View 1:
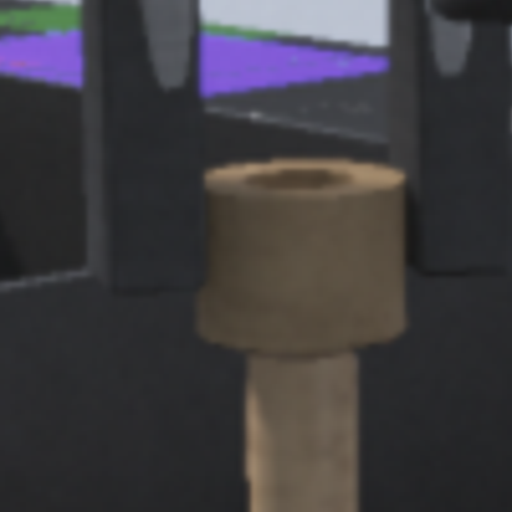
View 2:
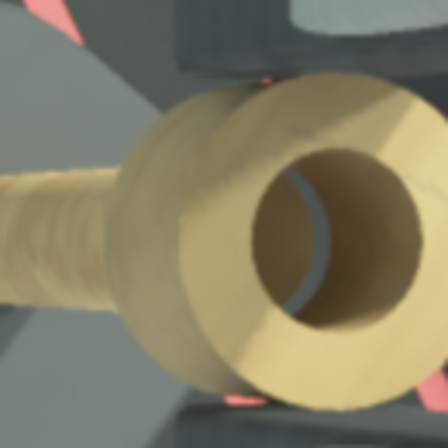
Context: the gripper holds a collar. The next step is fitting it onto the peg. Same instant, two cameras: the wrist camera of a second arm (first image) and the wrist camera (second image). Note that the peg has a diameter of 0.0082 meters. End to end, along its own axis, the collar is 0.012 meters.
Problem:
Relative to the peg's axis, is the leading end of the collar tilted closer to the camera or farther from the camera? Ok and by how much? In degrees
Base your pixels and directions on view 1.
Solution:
0 degrees
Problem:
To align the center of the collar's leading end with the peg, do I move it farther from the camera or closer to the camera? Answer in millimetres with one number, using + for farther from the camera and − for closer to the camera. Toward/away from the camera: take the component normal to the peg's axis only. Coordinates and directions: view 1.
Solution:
-0.1
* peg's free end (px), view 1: (300, 348)
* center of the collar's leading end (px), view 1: (301, 331)
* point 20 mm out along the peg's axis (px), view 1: (296, 87)
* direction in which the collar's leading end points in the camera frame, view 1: [0.02, 0.96, 0.29]
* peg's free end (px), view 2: (239, 239)
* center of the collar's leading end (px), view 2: (249, 241)
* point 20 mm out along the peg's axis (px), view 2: (396, 239)
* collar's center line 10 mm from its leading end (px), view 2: (324, 240)
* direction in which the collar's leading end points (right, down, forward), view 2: [-0.29, 0.01, 0.96]
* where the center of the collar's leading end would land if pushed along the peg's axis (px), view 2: (240, 241)
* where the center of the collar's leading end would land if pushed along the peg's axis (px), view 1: (302, 348)
